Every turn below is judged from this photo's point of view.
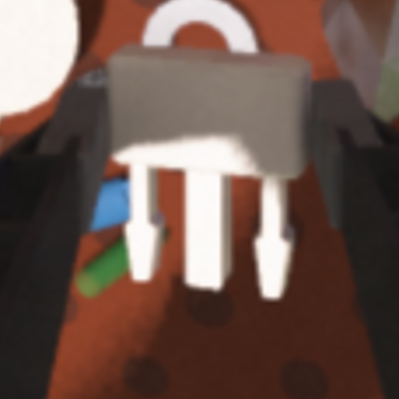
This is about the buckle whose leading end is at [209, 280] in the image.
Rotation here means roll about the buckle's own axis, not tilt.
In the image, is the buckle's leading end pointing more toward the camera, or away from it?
Away

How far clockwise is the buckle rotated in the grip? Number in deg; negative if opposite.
16

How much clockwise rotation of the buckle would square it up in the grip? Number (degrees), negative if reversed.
-16
